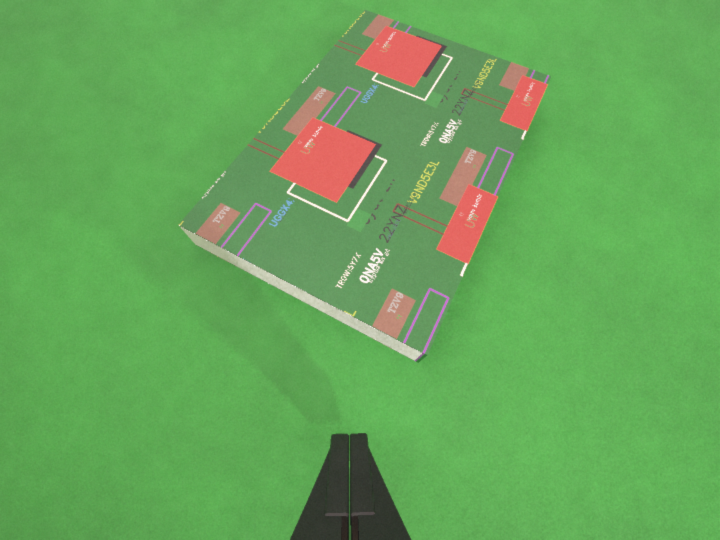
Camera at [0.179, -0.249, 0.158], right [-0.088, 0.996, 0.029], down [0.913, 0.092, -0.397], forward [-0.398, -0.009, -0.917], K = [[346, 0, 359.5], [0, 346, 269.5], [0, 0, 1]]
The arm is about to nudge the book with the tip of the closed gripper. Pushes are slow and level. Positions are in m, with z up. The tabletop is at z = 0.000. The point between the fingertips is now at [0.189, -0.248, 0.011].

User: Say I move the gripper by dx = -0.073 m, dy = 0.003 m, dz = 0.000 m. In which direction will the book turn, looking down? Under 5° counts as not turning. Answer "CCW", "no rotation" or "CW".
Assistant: no rotation
